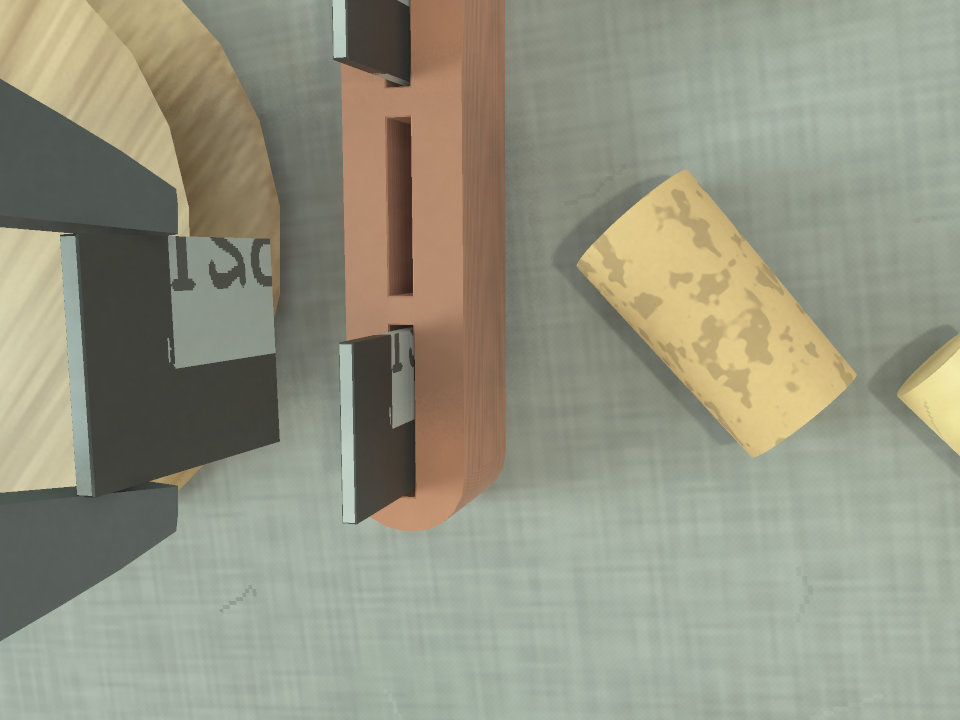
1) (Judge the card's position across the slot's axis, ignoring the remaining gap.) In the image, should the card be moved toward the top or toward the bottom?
Top

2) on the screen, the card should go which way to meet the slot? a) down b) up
b

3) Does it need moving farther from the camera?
No.

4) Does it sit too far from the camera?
Yes.

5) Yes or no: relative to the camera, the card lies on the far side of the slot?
Yes

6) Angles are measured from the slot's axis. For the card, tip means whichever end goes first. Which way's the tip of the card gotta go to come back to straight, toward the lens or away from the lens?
Away

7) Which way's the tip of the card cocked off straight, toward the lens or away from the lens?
Toward

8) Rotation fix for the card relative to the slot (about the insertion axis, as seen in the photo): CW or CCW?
CW

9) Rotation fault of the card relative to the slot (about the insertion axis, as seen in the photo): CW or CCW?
CCW

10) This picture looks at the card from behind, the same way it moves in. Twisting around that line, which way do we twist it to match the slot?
Clockwise.
